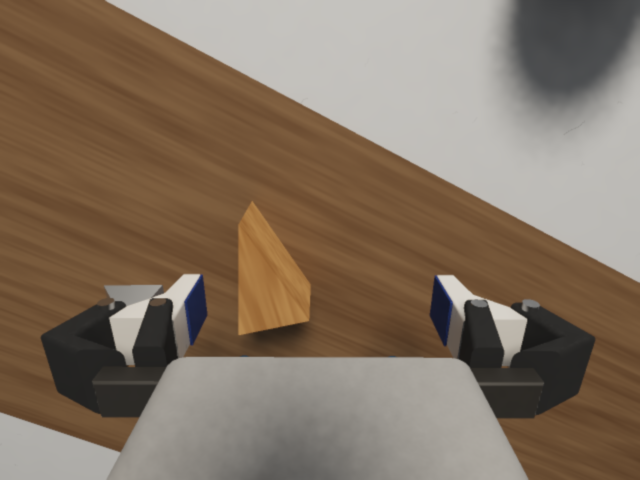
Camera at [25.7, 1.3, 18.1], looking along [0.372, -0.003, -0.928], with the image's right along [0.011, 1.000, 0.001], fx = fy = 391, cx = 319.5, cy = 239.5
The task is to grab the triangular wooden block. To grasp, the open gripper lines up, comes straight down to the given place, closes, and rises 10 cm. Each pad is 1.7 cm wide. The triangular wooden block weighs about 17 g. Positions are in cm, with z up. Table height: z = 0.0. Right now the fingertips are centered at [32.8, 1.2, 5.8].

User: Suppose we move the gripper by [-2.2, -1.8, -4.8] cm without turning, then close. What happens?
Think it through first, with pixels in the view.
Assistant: Open fingertips: [189, 199] and [369, 200]
Their height above the table: 1.0 cm
Way in: clear.
The fingers overlap it by 2.3 cm from their tips.
Width at the pads: 0.2 cm
Once gripped, the pads press on it about 20° from head-on.
Weight: about 17 g
Center of mass: [267, 278], 3.1 cm horizontally from the middle of where it's gripped
The pads can hold that.
Answer: It's held firmly, and lifts cleanly.
